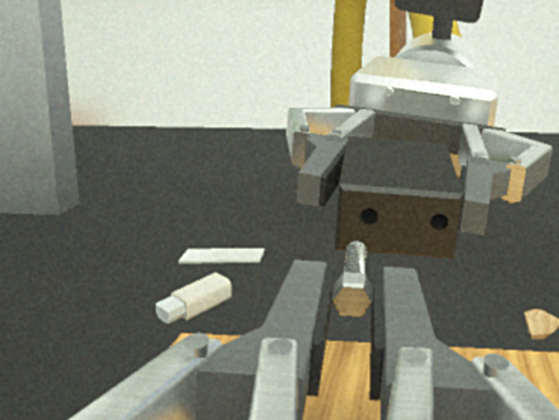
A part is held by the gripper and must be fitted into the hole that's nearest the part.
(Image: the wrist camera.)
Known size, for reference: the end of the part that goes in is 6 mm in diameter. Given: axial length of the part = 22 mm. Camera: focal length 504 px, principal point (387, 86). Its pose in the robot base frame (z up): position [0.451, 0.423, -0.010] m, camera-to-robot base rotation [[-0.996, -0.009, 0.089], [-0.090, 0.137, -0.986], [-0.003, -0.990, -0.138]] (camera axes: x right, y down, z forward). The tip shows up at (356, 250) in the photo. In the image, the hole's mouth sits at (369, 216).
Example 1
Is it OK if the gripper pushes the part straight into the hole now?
Not yet. Move the part 3.2 mm right and 2.5 mm away from the camera. Then guide it straight in.
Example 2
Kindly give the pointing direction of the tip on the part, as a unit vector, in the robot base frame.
[0.10, -0.99, 0.12]
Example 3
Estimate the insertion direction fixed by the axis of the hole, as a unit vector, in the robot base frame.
[0.10, -0.99, 0.12]
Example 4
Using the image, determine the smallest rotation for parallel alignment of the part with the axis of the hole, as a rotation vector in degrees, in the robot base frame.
[0, 0, 0]
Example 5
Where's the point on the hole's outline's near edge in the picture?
(369, 208)
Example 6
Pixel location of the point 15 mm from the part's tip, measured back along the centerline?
(353, 282)
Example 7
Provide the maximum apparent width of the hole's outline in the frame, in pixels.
19 px
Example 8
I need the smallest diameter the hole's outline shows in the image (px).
17 px
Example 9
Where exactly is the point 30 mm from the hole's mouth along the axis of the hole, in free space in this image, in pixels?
(366, 269)
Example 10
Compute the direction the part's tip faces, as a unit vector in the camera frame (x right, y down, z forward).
[-0.01, -0.25, 0.97]
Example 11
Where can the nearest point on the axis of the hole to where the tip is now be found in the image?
(366, 258)
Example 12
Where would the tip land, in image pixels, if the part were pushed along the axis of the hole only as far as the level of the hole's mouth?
(359, 209)
